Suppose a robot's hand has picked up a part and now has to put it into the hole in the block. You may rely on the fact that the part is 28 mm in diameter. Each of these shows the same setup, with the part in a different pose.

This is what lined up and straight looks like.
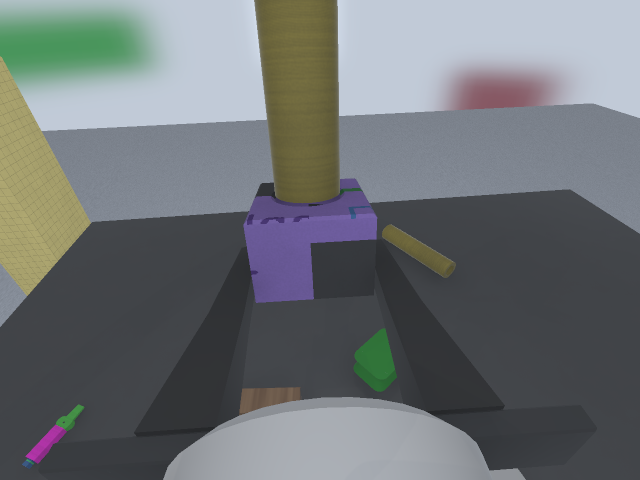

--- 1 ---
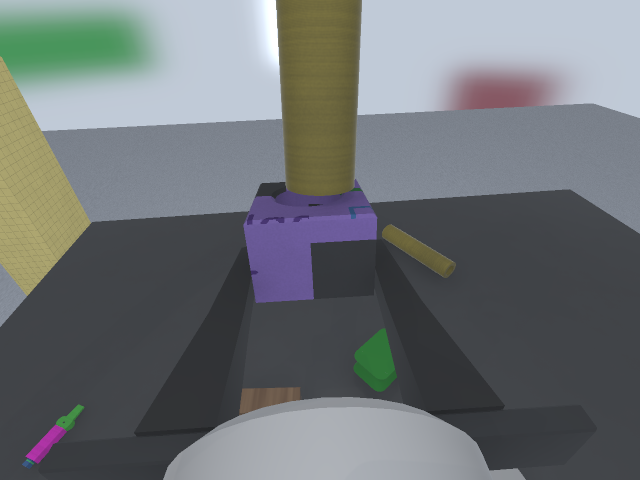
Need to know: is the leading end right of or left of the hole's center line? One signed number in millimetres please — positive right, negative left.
5.3

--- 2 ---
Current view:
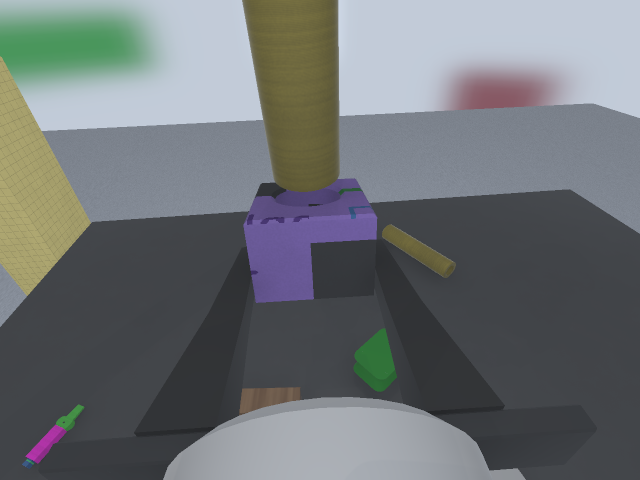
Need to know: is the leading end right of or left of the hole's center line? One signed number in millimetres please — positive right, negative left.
0.0

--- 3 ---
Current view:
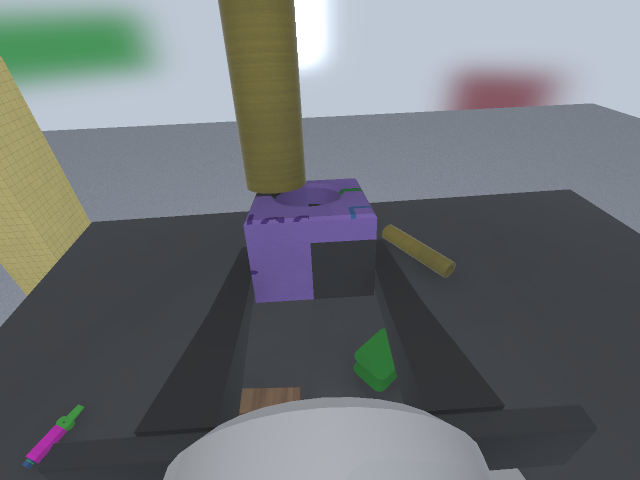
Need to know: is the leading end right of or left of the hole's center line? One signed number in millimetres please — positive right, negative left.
-13.6

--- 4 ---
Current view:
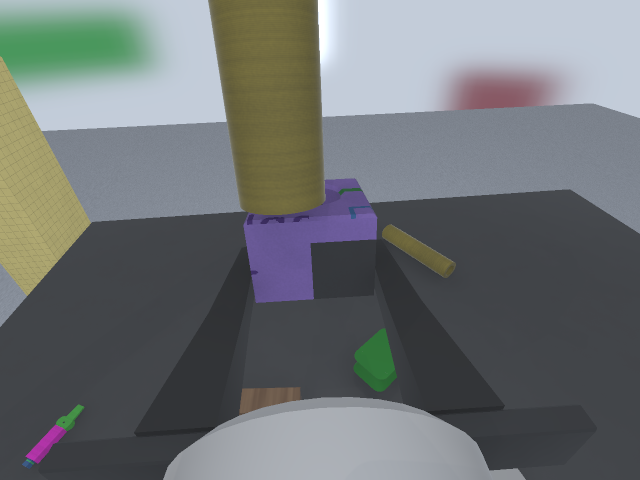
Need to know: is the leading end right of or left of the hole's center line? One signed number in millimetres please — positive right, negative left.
-9.4

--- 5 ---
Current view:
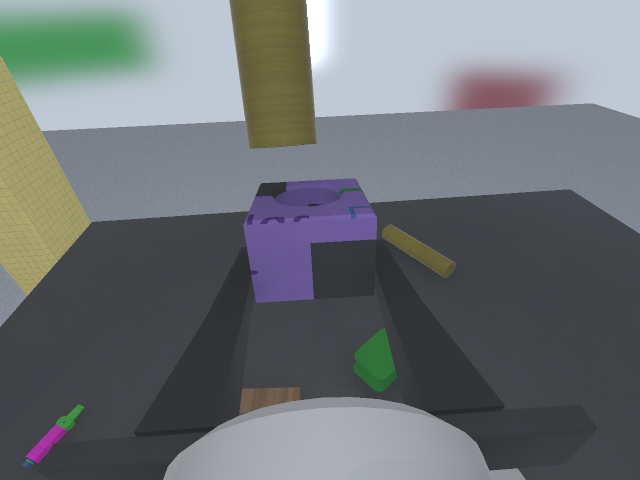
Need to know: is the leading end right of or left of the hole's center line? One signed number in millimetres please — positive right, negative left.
-8.7

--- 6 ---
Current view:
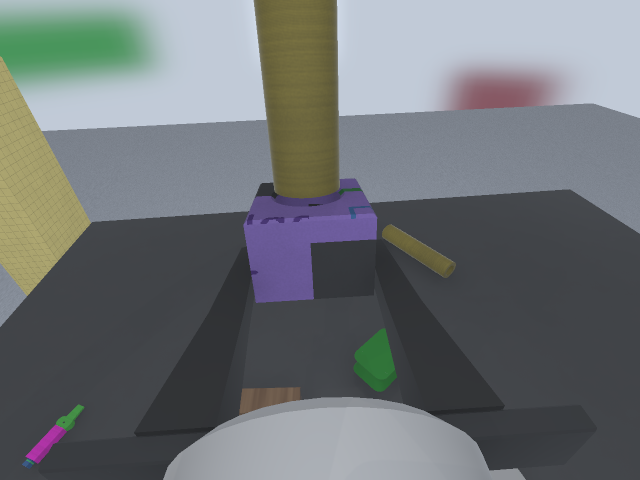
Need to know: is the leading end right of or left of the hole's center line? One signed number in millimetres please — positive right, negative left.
-0.1

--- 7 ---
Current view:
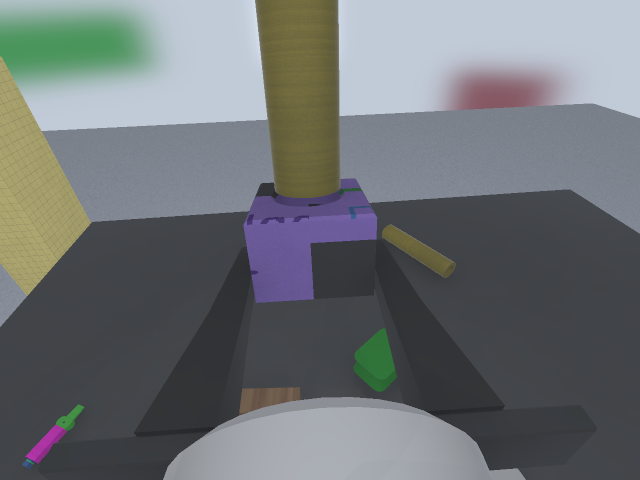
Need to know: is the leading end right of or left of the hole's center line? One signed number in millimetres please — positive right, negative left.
0.1
